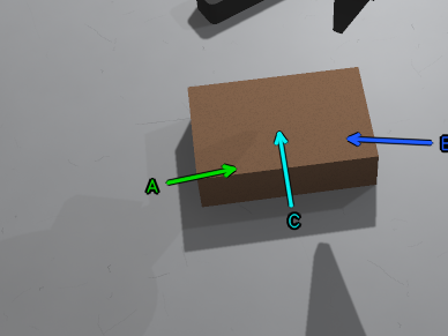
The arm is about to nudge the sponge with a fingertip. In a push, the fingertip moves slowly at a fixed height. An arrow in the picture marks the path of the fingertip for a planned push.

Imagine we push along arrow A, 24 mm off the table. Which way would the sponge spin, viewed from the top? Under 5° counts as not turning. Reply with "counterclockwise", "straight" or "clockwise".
counterclockwise

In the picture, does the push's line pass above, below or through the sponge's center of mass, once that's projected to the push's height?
Below it

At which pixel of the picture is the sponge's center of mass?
(281, 135)

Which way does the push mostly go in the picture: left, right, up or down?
right

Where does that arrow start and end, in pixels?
From (168, 182) to (233, 169)
